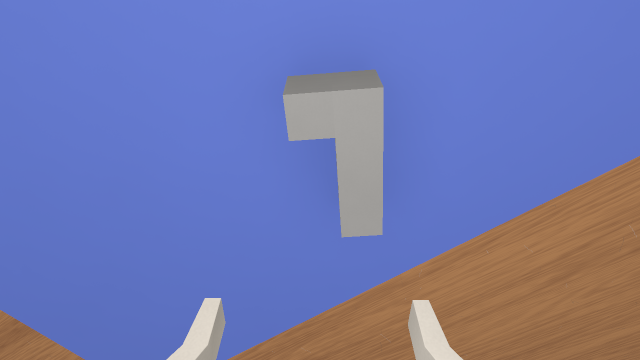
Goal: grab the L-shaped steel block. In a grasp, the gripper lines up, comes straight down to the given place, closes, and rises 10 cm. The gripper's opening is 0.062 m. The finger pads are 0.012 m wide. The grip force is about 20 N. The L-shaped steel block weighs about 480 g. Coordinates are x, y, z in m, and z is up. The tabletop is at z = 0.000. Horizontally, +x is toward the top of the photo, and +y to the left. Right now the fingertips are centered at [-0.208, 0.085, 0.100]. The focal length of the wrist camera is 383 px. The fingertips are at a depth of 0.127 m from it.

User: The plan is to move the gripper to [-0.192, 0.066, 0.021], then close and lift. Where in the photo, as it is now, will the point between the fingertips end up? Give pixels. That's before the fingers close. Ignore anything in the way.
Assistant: [358, 156]

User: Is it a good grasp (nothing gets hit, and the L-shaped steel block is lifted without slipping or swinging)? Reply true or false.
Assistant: true

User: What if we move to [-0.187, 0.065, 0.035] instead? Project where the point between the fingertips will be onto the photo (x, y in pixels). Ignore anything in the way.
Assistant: [364, 162]

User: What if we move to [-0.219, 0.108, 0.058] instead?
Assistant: [265, 251]

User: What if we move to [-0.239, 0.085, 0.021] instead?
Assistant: [318, 233]
